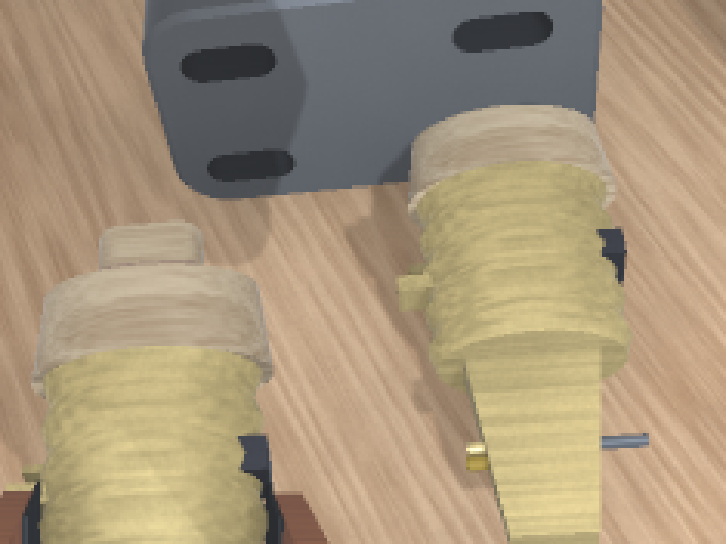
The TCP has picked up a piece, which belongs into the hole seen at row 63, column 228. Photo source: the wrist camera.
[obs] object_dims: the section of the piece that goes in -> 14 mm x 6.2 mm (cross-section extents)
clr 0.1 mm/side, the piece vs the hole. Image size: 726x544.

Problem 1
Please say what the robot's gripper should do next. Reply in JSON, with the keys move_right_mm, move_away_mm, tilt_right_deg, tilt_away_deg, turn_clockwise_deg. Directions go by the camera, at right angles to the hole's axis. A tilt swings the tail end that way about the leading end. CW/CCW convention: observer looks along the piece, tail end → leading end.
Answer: {"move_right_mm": 9.8, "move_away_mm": -1.4, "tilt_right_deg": -3, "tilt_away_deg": -6, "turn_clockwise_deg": -5}
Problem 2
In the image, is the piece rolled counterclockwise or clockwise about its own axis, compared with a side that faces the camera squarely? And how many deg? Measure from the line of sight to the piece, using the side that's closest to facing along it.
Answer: Counterclockwise, 7.5°
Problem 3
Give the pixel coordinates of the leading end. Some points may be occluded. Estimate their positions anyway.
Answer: [151, 235]
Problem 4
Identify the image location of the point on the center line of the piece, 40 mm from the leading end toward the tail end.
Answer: [153, 511]
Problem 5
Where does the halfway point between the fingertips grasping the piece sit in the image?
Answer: [153, 535]
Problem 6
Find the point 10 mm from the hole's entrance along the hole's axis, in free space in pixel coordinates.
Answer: [226, 112]
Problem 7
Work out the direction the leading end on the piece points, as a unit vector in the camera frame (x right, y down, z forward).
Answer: [-0.03, -0.89, 0.46]
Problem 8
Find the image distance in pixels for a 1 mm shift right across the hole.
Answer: 6.8
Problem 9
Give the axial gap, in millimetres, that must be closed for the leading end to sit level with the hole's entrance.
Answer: 32.2 mm
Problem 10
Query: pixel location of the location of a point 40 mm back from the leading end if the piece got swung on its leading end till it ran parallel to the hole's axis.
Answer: [134, 495]
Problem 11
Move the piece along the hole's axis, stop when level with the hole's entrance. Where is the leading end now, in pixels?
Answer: [161, 67]
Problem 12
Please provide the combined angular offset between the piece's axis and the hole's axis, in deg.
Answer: 7.1°
